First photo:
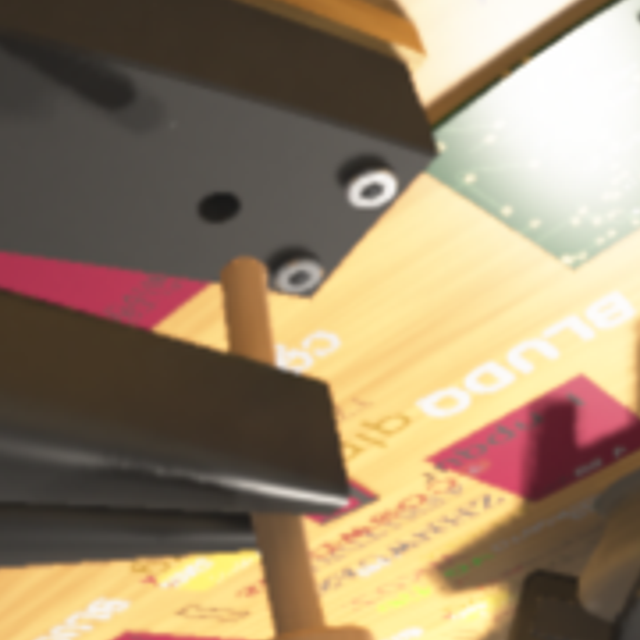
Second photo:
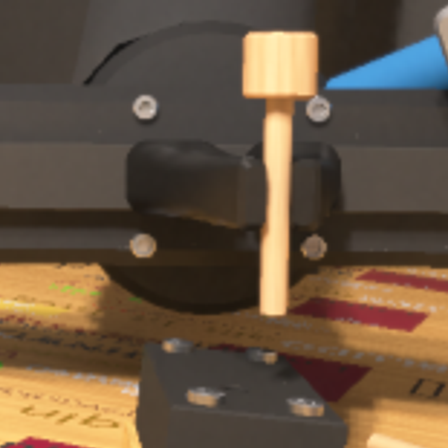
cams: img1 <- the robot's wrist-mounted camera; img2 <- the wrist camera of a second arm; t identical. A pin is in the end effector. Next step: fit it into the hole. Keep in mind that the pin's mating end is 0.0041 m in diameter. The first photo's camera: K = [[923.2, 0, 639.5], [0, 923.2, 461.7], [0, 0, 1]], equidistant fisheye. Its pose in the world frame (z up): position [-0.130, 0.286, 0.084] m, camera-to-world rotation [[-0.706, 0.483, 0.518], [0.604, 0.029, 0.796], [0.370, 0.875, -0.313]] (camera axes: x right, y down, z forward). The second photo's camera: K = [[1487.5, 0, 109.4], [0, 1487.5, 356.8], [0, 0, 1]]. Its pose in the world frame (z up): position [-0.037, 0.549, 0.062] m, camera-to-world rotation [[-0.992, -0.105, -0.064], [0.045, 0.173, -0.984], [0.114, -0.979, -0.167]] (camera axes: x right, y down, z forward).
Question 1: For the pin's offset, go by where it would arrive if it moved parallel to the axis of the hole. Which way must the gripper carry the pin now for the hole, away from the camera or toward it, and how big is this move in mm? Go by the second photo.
Toward the camera, 2.4 mm.
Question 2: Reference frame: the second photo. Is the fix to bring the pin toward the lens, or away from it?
Toward the lens, 2.4 mm.
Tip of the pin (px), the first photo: (241, 266)
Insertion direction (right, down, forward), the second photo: [-0.11, 0.98, 0.17]
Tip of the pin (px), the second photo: (273, 316)
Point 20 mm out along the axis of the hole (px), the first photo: (251, 378)
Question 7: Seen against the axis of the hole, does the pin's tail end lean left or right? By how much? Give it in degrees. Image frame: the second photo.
Left, 6 degrees
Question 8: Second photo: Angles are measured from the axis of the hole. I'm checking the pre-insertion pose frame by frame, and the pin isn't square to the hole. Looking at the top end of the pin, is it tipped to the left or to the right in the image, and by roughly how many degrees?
To the left, about 6°
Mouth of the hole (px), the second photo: (235, 388)
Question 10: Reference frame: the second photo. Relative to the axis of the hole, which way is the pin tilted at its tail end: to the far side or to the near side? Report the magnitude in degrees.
0 degrees
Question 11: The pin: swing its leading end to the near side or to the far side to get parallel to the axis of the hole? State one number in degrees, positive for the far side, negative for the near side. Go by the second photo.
0
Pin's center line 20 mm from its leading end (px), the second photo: (276, 186)
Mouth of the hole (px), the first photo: (218, 208)
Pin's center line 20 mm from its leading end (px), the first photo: (271, 480)
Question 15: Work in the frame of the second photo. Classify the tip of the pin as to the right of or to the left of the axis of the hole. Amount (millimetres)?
Right, 4.3 mm
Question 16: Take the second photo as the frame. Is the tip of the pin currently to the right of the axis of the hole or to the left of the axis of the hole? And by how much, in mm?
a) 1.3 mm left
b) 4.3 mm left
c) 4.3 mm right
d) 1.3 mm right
c
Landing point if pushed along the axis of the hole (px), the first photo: (224, 173)
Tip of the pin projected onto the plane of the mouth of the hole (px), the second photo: (263, 389)
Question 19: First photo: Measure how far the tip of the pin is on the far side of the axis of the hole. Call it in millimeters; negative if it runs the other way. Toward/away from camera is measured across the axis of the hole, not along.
-4.7
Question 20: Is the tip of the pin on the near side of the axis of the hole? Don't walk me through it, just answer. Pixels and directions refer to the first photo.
Yes
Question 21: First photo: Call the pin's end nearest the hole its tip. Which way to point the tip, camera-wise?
Away from the camera.
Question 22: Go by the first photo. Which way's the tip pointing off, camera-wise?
Toward the camera.
